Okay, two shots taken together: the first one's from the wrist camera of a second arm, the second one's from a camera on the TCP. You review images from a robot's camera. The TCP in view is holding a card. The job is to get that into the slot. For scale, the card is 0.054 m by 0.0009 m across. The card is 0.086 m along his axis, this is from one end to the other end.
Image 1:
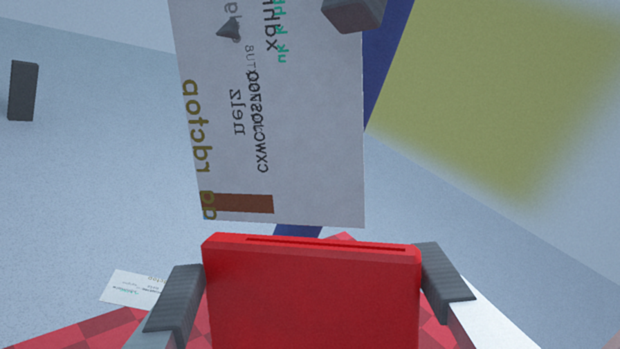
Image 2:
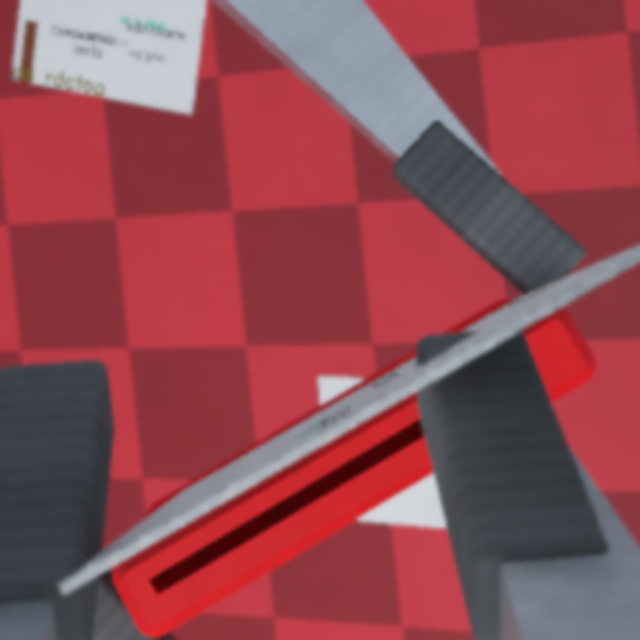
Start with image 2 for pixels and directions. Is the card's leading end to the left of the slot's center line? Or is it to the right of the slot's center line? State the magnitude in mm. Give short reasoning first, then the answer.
Tip at (356, 394), slot at (321, 487)
Gap along the axis ≈ 10.6 mm
Pushed straight in, it lands at (353, 388)
Its miss has a component of 32.2 px to the right
Scale that way ≈ 6.87 px/mm
Offset = 32.2 / 6.87 = 4.7 mm
Answer: right, 4.7 mm

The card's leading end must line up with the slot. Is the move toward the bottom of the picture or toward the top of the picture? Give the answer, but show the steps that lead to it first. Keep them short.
Tip at (356, 394), slot at (321, 487)
Gap along the axis ≈ 10.6 mm
Pushed straight in, it lands at (353, 388)
Its miss has a component of 98.8 px toward the top of the picture
Scale that way ≈ 7.08 px/mm
Offset = 98.8 / 7.08 = 14.0 mm
Answer: down

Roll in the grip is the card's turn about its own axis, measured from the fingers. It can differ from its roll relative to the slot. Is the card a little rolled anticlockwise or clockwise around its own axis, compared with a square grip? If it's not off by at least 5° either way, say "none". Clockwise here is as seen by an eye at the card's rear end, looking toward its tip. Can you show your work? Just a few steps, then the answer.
Across its tip, its midline runs from (194, 488) to (515, 303)
Square in the fingers, that would run from (172, 408) to (540, 381)
So it's rolled about 25° anticlockwise
Answer: anticlockwise

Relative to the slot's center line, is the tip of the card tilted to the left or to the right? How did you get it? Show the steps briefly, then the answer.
Tip at (356, 394)
50 mm back along its center line: (362, 402)
If it were straight, that would be at (378, 437)
The difference has a component of 16.2 px to the left
At about 9.72 px/mm, that's 16.2 / 9.72 = 1.7 mm
Its rear end leans asin(1.7 / 50) = 2° that way, so its tip points to the right
Answer: right

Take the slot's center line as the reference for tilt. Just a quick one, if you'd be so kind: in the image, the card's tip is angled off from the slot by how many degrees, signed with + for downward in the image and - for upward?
+4°

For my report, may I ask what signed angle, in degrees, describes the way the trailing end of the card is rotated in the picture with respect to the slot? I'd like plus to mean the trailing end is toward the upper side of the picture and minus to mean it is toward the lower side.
+4°

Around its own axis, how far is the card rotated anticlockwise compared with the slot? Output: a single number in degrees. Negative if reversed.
-1
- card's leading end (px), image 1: (279, 223)
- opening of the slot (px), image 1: (321, 244)
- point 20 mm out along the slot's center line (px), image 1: (319, 187)
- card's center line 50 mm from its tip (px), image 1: (264, 58)
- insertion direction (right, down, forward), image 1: [0.04, 0.97, 0.23]
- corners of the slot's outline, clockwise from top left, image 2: (148, 579), (481, 381), (490, 397), (157, 595)
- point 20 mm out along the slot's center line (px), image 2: (324, 511)
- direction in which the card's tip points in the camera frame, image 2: [0.03, 0.23, 0.97]
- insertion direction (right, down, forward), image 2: [-0.01, 0.16, 0.99]
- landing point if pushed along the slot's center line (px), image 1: (281, 254)

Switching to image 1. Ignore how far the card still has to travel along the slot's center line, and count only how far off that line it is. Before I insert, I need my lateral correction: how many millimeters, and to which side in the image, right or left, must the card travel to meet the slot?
13.3 mm, right

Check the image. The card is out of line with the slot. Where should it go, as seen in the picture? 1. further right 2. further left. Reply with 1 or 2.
1
